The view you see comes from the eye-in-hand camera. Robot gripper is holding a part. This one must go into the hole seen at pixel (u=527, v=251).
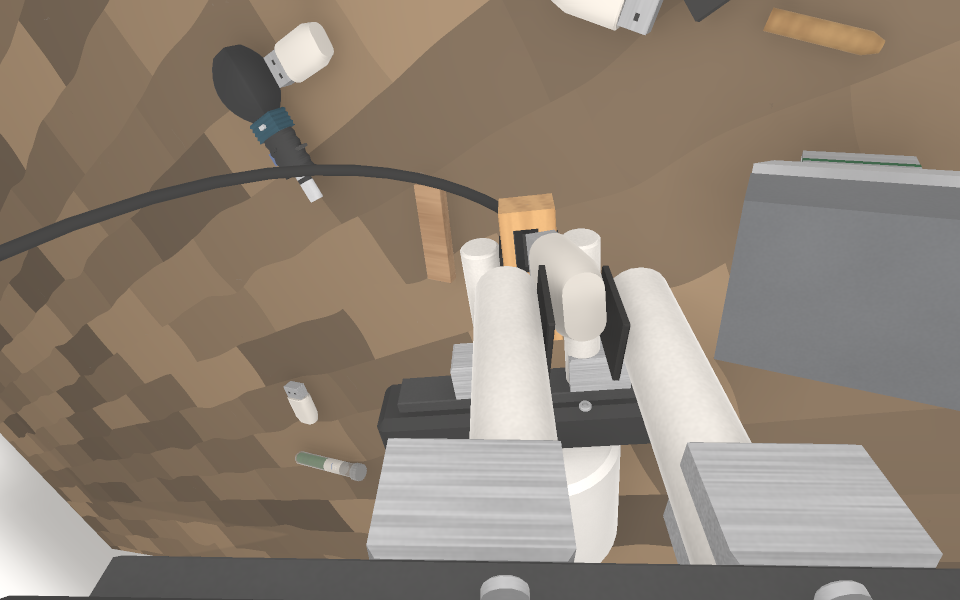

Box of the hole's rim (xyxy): [512, 228, 541, 273]
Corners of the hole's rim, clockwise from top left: (512, 230), (538, 228), (541, 271), (517, 273)
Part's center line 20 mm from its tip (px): (563, 282)
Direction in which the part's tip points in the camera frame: [-0.14, -0.36, 0.92]
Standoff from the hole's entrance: 29.2 mm
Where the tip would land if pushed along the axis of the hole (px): (537, 220)
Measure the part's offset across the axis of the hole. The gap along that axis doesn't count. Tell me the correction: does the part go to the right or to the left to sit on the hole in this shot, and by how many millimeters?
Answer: To the left, 4.1 millimeters
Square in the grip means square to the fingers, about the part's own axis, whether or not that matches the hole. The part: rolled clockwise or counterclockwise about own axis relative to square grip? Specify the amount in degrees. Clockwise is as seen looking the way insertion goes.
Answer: Counterclockwise, 8°
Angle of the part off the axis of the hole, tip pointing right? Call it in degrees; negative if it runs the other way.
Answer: -12
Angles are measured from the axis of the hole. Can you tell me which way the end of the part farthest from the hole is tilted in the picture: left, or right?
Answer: Right
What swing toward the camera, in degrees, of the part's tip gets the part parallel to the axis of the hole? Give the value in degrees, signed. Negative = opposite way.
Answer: 6
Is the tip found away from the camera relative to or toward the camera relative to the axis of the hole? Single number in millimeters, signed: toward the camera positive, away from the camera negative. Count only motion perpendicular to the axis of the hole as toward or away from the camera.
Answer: 10.3
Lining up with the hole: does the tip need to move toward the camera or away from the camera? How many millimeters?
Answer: Away, 10.3 mm
